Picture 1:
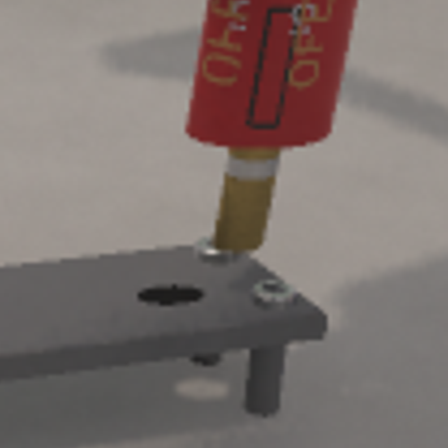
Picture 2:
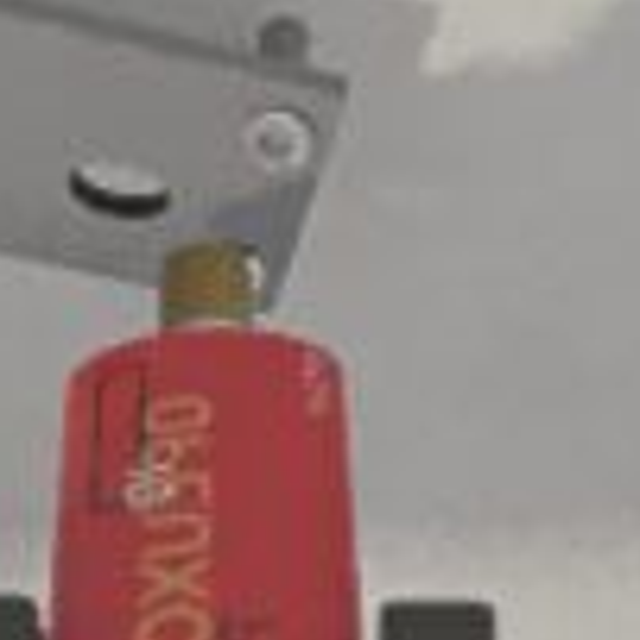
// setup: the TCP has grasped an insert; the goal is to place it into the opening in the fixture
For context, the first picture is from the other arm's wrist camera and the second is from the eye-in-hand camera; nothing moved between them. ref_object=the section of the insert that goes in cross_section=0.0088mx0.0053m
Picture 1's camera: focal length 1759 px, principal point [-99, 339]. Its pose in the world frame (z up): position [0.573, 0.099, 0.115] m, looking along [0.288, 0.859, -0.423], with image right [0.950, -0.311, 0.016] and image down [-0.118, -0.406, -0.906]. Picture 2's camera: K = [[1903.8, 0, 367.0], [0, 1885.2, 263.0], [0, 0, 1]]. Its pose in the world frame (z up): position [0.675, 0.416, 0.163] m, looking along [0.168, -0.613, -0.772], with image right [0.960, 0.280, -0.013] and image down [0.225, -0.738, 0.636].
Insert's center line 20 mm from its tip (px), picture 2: [205, 412]
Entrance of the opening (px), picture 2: [118, 191]
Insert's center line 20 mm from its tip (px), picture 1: [263, 107]
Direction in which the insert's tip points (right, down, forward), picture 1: [-0.10, 0.91, 0.41]
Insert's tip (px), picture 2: [205, 262]
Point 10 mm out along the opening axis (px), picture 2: [106, 256]
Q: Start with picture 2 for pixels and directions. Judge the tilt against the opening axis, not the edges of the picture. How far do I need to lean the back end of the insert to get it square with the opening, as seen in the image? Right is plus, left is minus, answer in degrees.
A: -5°
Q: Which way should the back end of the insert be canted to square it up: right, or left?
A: It should be canted left.
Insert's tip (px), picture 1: [237, 245]
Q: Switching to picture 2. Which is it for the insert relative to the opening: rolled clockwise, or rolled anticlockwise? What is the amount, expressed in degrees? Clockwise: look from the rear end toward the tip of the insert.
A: 19 degrees anticlockwise
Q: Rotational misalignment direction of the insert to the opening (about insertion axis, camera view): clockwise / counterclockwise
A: counterclockwise
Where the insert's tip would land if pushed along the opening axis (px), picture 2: [210, 219]
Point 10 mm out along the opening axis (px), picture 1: [176, 228]
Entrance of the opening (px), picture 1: [170, 295]
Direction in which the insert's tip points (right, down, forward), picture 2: [-0.06, -0.66, 0.75]
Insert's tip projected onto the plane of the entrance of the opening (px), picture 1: [232, 289]
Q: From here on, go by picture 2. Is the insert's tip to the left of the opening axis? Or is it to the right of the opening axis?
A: Right
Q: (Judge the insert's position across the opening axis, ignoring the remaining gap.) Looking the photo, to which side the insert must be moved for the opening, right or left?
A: Left
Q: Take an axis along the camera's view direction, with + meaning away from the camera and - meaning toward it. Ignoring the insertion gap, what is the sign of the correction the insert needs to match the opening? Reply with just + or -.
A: -
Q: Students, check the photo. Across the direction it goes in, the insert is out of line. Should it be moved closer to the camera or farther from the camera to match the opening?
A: Closer
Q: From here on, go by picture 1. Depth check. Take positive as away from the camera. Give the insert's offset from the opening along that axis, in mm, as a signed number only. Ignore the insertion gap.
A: +3.9
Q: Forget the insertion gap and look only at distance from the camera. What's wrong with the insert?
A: Too far from the camera.
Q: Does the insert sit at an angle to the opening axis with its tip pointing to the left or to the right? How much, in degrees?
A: 4 degrees left
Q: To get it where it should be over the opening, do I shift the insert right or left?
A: left
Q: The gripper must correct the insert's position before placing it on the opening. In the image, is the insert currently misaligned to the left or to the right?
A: To the right
